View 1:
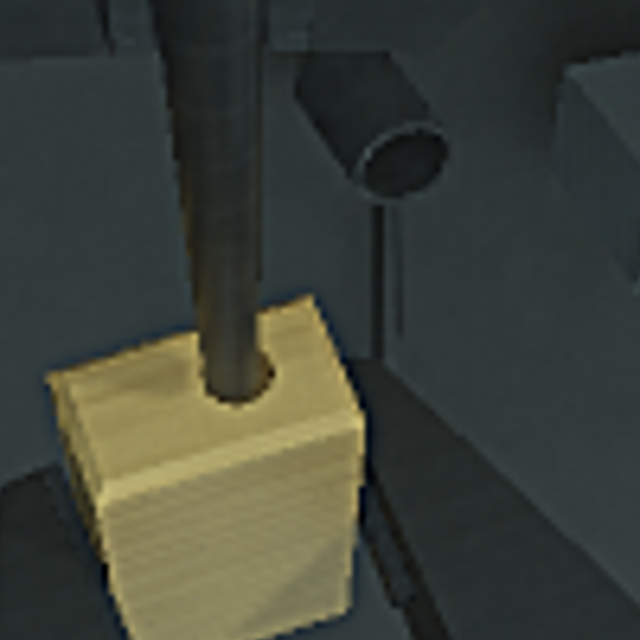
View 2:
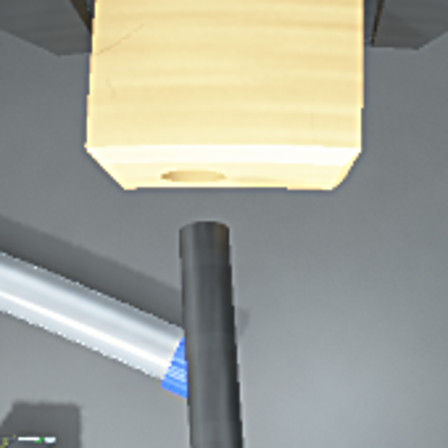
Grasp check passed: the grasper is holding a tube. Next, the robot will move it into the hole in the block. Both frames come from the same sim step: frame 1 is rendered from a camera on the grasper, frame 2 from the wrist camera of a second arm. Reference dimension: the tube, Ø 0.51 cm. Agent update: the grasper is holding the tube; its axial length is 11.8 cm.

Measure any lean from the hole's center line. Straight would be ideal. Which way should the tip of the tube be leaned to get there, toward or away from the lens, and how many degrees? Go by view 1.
Toward the lens, 17°
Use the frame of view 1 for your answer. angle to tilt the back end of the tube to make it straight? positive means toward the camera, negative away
-17°
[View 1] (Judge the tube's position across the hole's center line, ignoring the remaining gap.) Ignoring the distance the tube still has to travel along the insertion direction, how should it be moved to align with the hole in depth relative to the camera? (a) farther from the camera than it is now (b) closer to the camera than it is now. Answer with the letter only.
a
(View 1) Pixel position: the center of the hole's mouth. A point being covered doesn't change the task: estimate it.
(236, 373)
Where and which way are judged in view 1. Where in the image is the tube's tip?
(231, 371)
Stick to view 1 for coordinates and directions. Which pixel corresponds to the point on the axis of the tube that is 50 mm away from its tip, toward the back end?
(221, 203)
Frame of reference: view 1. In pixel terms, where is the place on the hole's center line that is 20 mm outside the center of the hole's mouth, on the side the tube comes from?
(232, 259)
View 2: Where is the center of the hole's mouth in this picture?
(193, 176)
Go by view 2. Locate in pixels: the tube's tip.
(203, 231)
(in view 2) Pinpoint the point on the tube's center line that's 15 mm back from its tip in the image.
(212, 372)
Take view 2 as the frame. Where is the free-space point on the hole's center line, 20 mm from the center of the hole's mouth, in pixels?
(189, 360)
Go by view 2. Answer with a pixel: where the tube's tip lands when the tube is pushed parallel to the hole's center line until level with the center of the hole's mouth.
(205, 170)
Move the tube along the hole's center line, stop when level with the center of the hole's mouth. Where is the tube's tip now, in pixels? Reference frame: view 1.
(232, 405)
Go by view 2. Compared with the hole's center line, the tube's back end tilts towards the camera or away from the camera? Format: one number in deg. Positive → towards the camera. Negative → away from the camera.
16
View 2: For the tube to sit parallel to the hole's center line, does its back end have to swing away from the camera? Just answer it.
Yes
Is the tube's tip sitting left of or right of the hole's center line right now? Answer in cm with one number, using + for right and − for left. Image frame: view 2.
0.12
